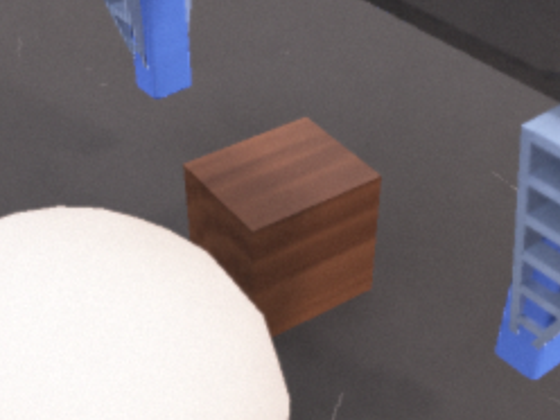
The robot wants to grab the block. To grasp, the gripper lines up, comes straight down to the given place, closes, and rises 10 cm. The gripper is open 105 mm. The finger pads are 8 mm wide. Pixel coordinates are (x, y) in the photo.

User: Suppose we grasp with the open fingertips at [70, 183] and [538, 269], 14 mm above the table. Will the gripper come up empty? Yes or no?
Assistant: No
